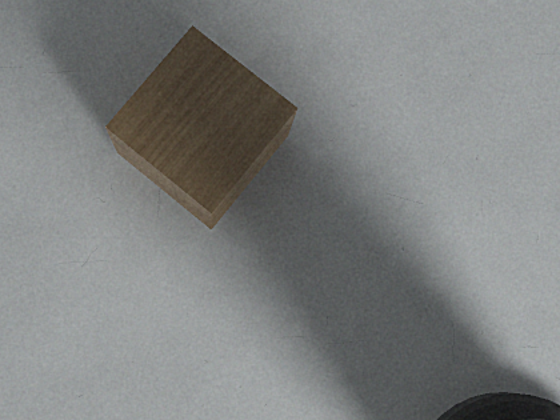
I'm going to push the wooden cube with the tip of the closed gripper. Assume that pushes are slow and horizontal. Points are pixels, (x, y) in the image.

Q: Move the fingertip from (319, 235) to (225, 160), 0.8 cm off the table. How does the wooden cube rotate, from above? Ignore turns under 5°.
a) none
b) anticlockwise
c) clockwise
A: a
